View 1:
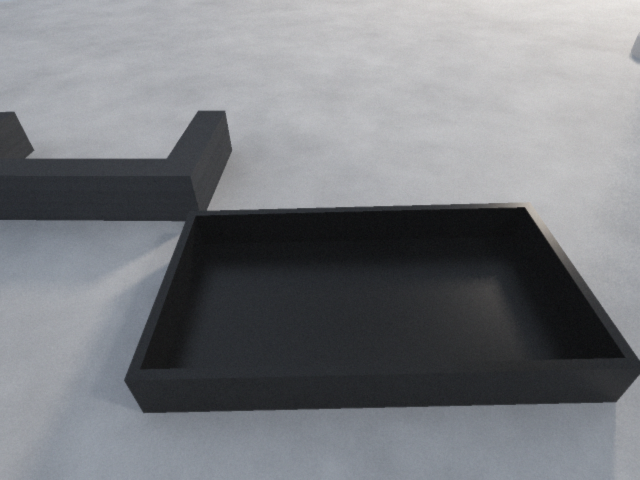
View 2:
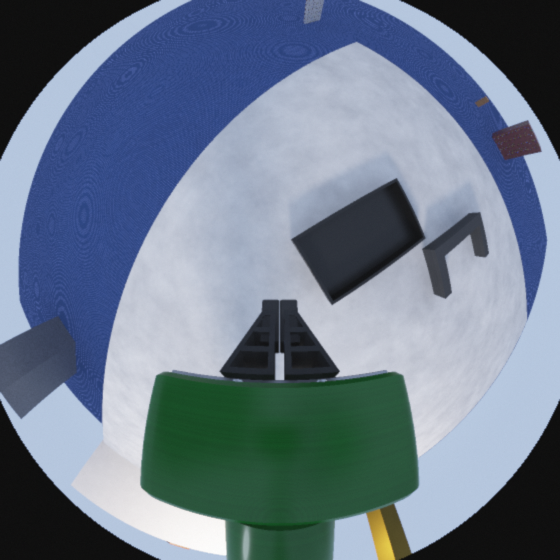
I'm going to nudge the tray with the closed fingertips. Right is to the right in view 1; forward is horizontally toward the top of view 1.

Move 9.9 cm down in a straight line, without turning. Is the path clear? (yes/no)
yes
